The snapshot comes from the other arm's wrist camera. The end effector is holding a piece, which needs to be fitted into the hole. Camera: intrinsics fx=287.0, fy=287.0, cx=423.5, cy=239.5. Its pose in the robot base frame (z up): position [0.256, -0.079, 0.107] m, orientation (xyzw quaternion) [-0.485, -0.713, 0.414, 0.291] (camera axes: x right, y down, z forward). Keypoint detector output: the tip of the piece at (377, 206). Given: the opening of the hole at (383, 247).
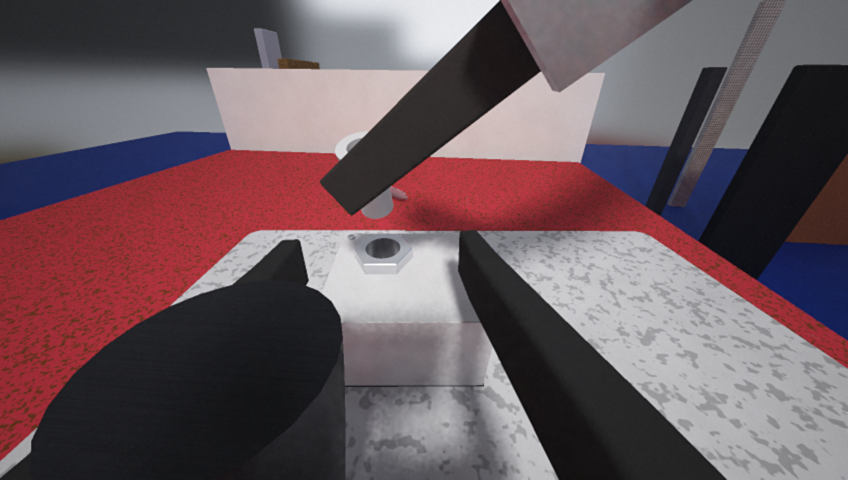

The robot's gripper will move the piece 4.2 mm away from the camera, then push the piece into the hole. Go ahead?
Not yet. Swing the piece's tail end 7° right and 16° away from the camera, pivoting on its tip. Then make that move, and slide it straight in.

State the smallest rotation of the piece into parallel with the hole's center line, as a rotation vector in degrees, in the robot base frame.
[2, -17, 0]

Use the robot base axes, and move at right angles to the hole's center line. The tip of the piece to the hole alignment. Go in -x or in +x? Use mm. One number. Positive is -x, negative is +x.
4.1

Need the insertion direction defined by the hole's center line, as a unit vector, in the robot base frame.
[-0.10, -0.04, -0.99]

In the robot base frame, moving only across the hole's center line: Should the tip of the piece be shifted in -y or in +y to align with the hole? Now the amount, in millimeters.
1.3 mm -y

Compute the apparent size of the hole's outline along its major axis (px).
35

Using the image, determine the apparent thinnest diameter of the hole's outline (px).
21

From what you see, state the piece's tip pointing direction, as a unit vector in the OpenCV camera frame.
[0.05, 0.61, 0.79]

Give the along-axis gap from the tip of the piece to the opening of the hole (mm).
27.7

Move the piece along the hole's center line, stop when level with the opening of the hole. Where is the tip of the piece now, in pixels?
(381, 252)
